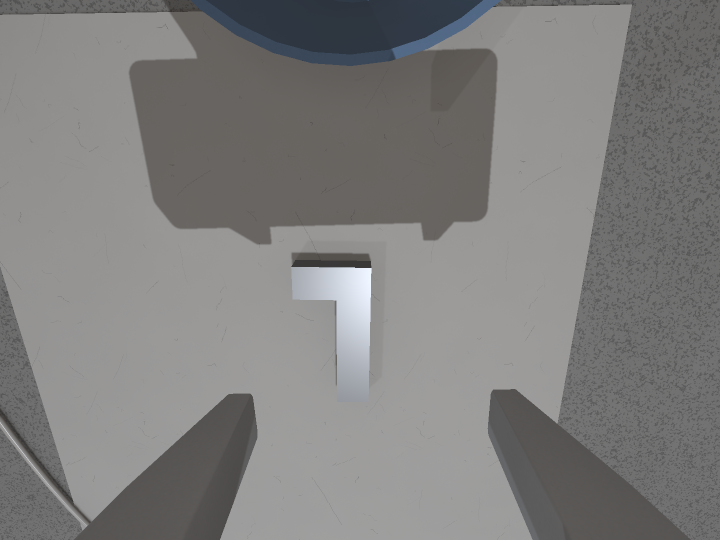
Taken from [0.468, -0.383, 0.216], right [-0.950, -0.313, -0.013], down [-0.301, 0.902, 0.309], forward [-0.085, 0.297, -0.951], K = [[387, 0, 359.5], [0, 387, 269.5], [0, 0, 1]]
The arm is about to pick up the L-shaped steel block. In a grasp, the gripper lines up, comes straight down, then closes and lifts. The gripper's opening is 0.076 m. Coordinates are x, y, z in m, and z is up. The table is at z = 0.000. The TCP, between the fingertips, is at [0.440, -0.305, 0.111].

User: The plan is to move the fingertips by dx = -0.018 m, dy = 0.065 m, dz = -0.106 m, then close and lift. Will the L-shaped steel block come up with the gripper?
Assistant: Yes
